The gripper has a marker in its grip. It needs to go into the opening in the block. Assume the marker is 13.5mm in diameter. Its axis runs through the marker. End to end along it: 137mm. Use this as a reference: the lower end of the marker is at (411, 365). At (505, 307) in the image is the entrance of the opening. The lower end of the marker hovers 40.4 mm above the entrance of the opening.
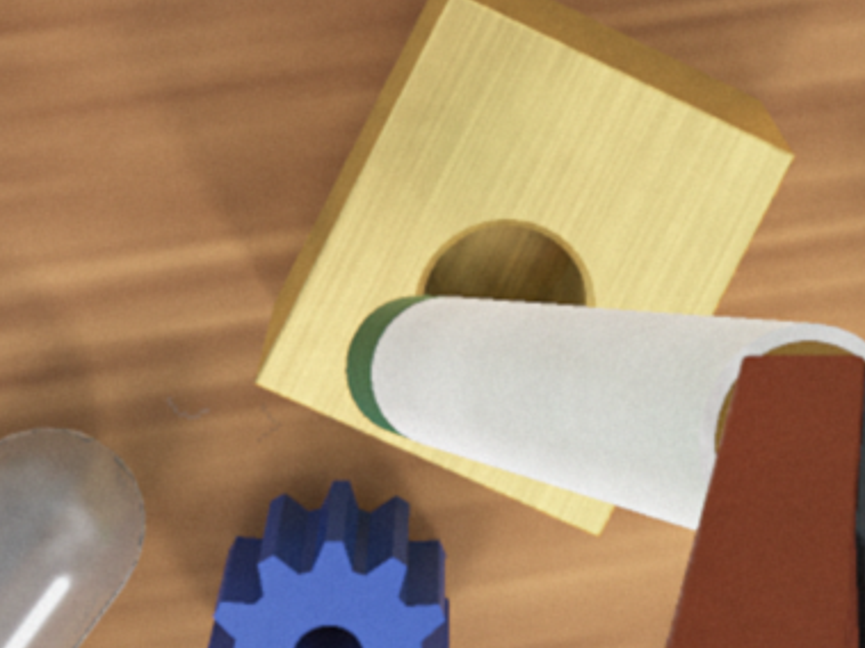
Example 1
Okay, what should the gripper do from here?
Tilt the marker's tail end 14 deg left and 14 deg to the far side, pivoting on its leading end. Move the marker 9.8 mm right and 6.1 mm to the far side. Then push it straight in.
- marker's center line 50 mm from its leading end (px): (550, 391)
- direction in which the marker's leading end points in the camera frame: [-0.36, 0.14, 0.92]
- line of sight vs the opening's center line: 16 deg
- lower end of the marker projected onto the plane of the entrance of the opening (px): (417, 258)
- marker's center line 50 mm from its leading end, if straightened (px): (402, 556)
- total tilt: 19 deg
